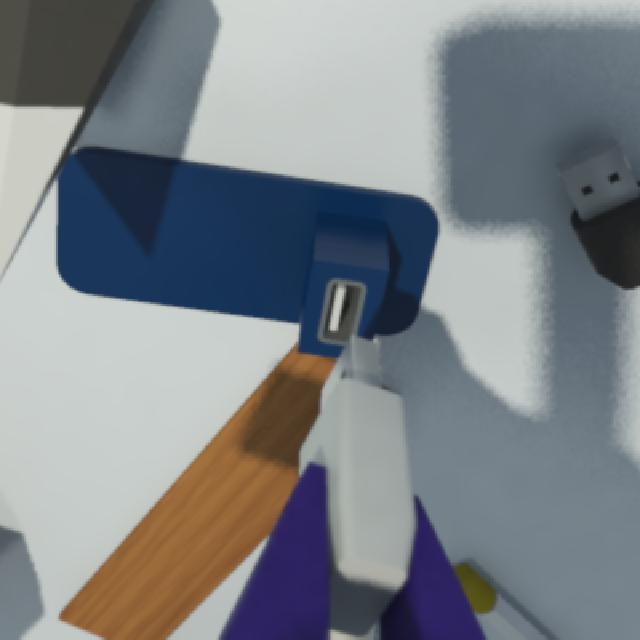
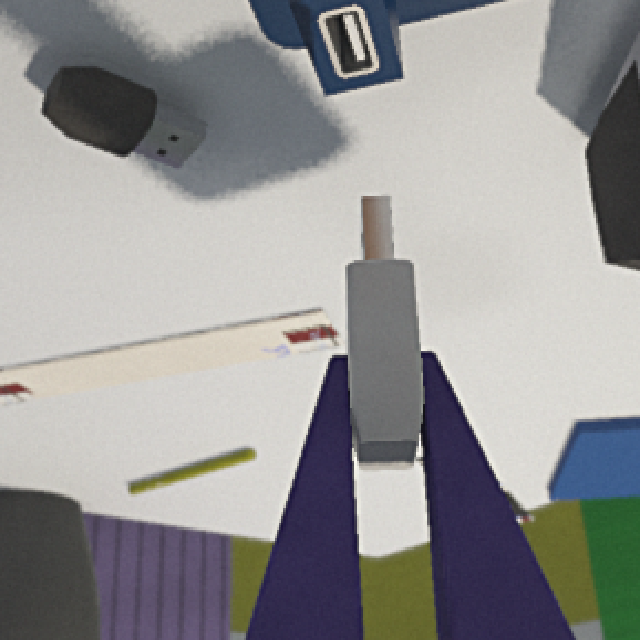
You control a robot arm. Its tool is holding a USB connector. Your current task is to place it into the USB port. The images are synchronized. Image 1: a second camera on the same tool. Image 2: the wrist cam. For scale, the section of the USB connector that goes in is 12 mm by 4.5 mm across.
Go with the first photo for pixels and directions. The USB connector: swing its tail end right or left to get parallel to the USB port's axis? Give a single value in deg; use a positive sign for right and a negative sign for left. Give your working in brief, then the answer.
Tip at [349, 367]
30 mm back along its center line: [353, 531]
If it were straight, that would be at [348, 532]
The difference has a component of 5.4 px right
At about 8.31 px/mm, that's 5.4 / 8.31 = 0.6 mm
Its tail end leans asin(0.6 / 30) = 1° that way, so its tip points left
=> -1
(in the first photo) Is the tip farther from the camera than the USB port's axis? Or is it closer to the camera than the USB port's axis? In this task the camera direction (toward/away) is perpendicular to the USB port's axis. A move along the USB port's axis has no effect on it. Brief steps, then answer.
The first photo: tip at [349, 367], USB port at [341, 313]
The second photo: tip at [374, 217], USB port at [349, 43]
Let g be the gap along the axis, d the offset away from the first photo's camera, and s the offset to the right in the first photo
s ≈ 1.4 mm
In the first photo it looks 8.1 mm out along the axis: 0.6 g + 0.8 d - 0.01 s = 8.1
In the second photo it looks 25.9 mm out along the axis: 0.71 g - 0.67 d + 0.23 s = 25.9
Solving: g = 26.7 mm, d = -9.9 mm
=> Closer
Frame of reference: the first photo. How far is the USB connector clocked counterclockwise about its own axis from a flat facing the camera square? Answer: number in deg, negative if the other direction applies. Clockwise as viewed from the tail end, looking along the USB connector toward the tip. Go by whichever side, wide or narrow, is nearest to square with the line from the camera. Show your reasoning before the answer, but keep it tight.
Across its tip, its midline runs from [335, 363] to [363, 372]
Square to the camera, that would run from [334, 367] to [364, 367]
So it's rolled about 25° clockwise
=> -25
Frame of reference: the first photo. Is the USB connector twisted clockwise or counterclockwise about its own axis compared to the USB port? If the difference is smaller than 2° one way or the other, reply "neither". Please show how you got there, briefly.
Across its tip, its midline runs from [335, 363] to [363, 372]
Matched to the USB port, that would run from [334, 365] to [364, 369]
So it's rolled about 14° clockwise
=> Clockwise
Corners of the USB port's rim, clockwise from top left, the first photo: [333, 282], [361, 286], [350, 342], [322, 338]
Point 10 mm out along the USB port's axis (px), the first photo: [341, 347]
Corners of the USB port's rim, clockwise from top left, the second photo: [323, 17], [356, 9], [374, 67], [343, 74]
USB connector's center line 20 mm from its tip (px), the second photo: [380, 332]
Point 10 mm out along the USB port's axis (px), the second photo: [353, 91]
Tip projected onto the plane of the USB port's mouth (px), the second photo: [363, 85]
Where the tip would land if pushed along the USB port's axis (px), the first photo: [350, 268]
